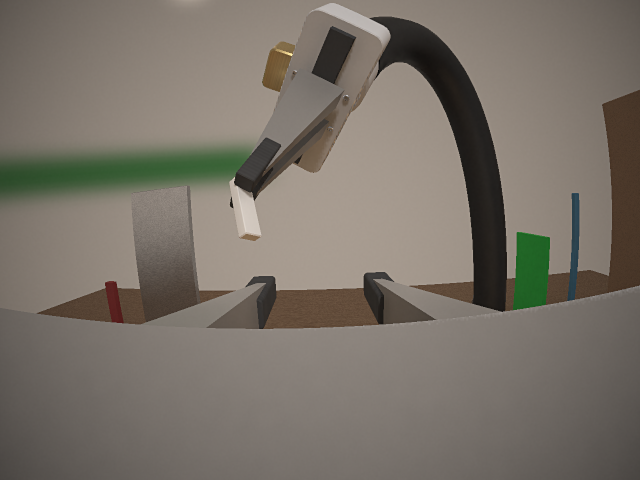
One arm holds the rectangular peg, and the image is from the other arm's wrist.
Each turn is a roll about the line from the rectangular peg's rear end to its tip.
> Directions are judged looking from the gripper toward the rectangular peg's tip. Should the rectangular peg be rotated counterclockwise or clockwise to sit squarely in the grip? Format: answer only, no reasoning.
clockwise

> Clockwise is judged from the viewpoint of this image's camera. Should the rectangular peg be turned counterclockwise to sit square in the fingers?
yes

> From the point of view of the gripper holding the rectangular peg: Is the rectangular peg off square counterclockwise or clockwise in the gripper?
counterclockwise

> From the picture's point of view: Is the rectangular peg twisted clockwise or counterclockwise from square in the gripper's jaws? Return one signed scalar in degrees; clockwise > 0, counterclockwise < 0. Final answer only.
30

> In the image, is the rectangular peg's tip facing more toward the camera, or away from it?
toward
